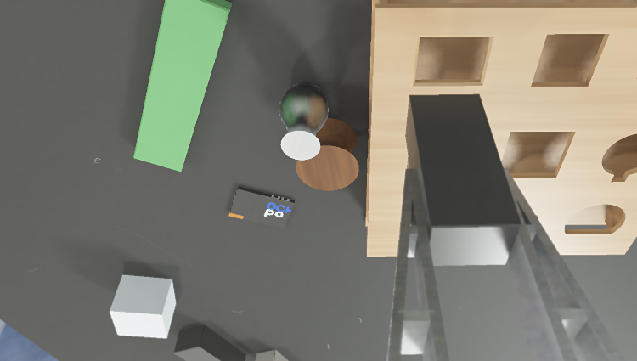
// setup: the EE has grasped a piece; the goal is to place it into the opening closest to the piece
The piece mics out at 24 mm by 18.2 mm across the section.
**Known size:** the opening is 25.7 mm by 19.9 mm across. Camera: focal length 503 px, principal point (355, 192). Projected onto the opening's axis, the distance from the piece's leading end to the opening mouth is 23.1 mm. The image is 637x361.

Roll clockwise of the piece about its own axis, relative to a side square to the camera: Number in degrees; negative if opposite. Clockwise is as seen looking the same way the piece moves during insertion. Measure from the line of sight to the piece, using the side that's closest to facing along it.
+17

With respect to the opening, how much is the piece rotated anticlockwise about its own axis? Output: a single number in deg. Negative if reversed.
0

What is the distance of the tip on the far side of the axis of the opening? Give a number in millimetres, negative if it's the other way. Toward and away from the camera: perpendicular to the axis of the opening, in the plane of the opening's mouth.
+4.5

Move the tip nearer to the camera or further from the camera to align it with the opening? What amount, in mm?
nearer, 4.5 mm

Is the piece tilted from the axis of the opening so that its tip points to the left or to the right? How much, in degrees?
left, 1 degree

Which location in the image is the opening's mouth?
(451, 61)

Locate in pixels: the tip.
(440, 114)

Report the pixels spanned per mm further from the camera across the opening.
2.2

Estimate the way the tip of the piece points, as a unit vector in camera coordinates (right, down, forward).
[-0.03, -0.73, 0.68]

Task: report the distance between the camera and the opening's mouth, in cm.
19.9 cm

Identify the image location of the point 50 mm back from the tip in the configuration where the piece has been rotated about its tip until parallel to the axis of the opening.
(463, 224)

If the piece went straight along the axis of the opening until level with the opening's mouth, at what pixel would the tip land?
(433, 77)

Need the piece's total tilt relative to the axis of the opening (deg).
1 degree
